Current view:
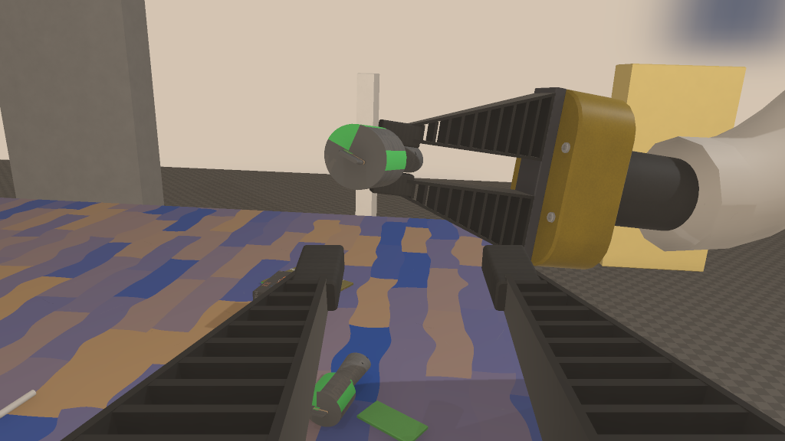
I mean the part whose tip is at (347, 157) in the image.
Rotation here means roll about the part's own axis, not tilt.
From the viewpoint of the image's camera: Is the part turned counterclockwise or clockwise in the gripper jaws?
Clockwise
